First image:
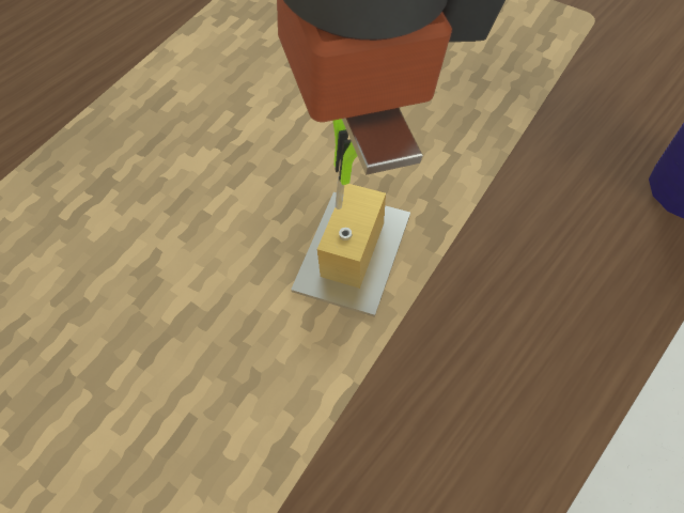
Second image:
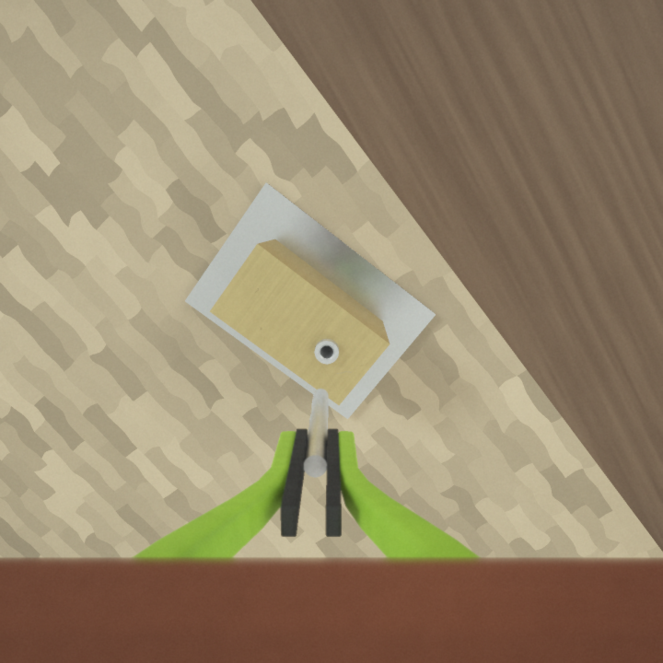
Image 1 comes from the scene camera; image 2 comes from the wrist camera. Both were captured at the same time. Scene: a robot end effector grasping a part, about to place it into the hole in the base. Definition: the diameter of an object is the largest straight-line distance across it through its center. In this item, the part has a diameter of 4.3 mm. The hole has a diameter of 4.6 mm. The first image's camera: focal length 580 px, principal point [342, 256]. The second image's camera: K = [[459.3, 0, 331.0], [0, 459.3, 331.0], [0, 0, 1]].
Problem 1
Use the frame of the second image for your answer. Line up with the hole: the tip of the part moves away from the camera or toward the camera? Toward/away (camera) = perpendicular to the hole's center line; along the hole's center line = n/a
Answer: Toward
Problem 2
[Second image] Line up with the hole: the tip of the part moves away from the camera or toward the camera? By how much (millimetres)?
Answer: 3.8 mm toward
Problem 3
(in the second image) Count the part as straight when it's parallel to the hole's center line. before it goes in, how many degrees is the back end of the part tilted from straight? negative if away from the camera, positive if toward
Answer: +5°
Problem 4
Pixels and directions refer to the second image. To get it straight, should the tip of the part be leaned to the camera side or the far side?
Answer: Lean it 5° to the camera side.
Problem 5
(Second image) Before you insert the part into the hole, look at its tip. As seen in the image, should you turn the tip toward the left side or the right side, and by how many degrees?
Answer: The right side, 2 degrees
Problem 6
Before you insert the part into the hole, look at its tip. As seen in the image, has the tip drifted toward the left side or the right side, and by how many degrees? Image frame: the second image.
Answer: The left side, 2 degrees
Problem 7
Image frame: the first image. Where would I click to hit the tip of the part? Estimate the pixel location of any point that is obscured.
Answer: [338, 208]
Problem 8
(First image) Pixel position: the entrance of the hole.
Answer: [345, 232]
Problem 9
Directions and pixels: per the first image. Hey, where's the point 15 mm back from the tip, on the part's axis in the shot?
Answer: [339, 193]
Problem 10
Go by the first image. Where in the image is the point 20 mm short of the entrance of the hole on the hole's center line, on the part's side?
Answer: [344, 214]
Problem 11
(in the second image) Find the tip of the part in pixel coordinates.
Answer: [320, 393]
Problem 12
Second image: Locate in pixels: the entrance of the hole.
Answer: [326, 352]
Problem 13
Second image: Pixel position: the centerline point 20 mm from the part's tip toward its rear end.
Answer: [319, 417]
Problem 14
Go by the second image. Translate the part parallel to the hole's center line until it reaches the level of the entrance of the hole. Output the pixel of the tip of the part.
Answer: [326, 363]
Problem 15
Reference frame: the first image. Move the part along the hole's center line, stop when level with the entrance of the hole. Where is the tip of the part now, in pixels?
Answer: [339, 234]
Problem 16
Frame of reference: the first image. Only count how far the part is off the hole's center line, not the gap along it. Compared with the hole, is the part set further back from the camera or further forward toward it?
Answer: Further forward
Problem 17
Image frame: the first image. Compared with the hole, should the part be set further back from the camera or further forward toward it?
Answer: Further back
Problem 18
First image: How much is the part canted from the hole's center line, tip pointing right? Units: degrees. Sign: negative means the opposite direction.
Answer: -5
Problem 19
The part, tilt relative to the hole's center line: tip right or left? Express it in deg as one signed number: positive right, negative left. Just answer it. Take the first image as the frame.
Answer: -5
